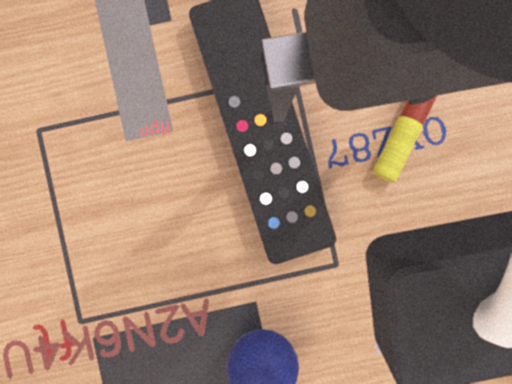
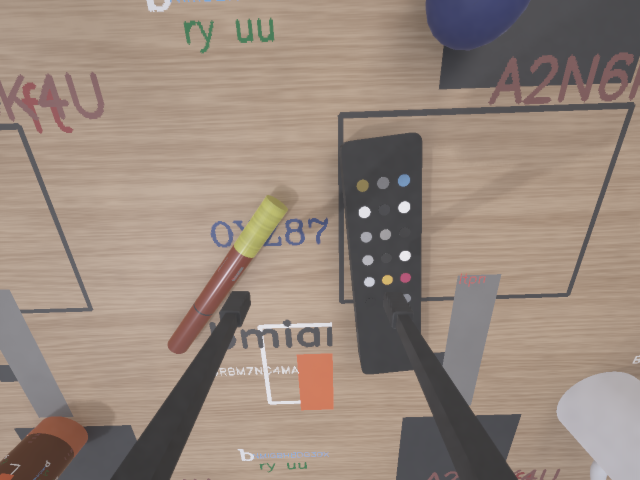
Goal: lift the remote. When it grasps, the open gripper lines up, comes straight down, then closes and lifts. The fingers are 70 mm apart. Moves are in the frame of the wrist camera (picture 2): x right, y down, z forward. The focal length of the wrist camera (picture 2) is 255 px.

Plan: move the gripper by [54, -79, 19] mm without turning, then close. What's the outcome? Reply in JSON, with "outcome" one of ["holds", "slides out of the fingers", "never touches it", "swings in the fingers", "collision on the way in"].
{"outcome": "collision on the way in"}
